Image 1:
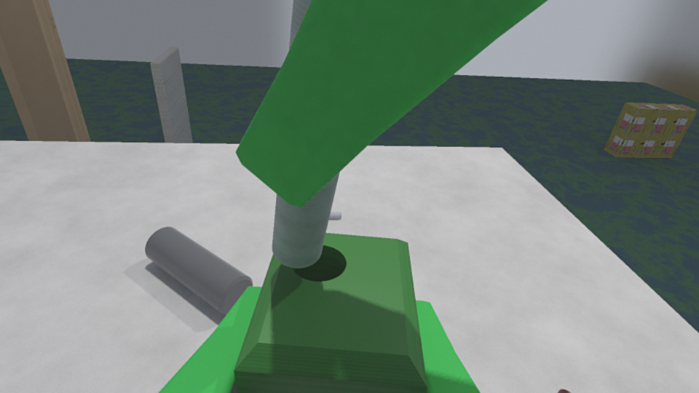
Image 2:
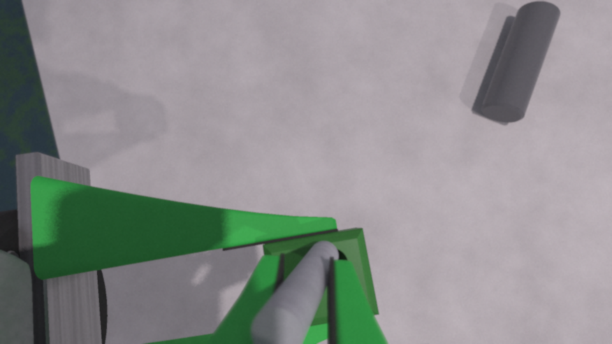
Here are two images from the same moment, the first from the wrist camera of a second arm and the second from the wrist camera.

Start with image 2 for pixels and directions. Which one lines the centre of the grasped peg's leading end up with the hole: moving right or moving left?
right
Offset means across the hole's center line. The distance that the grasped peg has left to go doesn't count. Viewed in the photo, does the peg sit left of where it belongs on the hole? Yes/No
Yes
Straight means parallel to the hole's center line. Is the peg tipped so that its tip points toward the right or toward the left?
Its tip points toward the right.
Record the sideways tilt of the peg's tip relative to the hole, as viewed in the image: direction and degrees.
Right, 11°
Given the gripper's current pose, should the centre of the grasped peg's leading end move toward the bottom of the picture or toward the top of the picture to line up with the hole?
down
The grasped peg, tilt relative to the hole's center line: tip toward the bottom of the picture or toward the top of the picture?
up
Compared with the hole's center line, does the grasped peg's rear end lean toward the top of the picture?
no
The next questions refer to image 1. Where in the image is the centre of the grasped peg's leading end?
(297, 247)
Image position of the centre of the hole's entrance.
(318, 262)
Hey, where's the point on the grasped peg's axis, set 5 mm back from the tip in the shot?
(300, 223)
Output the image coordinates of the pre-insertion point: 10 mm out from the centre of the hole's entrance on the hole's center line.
(321, 204)
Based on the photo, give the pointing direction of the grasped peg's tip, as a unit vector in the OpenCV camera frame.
[-0.19, 0.71, 0.68]
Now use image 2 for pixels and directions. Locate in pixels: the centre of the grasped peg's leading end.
(324, 255)
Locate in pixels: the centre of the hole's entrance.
(332, 264)
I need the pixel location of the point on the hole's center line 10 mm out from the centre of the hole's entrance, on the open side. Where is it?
(334, 269)
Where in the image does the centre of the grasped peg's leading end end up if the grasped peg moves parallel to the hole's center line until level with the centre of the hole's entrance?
(323, 253)
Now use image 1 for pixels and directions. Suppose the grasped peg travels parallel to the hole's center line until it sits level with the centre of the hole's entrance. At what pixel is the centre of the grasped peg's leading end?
(297, 267)
